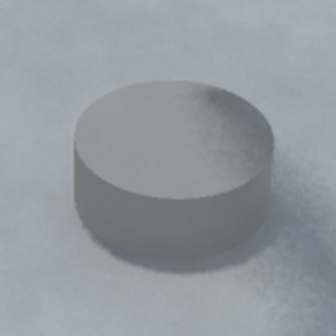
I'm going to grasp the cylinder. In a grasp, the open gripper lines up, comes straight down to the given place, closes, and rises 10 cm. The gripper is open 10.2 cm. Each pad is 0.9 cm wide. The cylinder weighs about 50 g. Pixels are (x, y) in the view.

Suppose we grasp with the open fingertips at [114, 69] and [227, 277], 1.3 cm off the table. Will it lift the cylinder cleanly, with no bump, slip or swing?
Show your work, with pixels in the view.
Way in: clear.
The fingers overlap it by 0.9 cm from their tips.
Width at the pads: 5.6 cm
Once gripped, the pads press on it head-on.
Weight: about 50 g
Center of mass: [172, 167], 0.2 cm horizontally from the middle of where it's gripped
The pads can hold that.
Answer: Yes.
